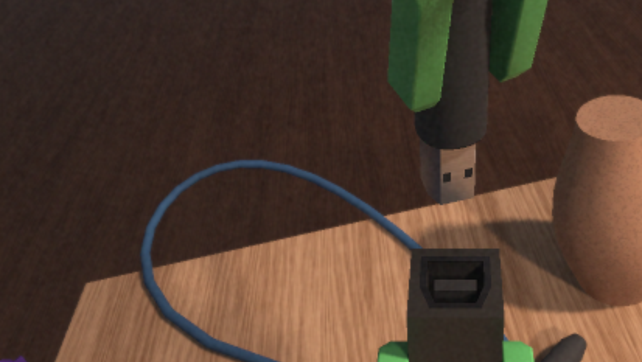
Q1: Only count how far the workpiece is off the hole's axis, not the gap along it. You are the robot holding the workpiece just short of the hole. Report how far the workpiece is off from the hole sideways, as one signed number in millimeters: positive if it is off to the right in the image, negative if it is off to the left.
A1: -1 mm
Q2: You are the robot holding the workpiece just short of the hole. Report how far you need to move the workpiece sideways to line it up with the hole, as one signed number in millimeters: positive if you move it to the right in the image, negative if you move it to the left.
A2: +1 mm
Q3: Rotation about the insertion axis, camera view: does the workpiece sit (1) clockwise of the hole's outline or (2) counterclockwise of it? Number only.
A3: 2
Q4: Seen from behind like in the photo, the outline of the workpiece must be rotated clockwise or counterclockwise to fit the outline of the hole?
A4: clockwise
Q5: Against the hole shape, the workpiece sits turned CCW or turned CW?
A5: CCW
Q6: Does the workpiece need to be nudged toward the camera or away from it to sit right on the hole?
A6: Toward it
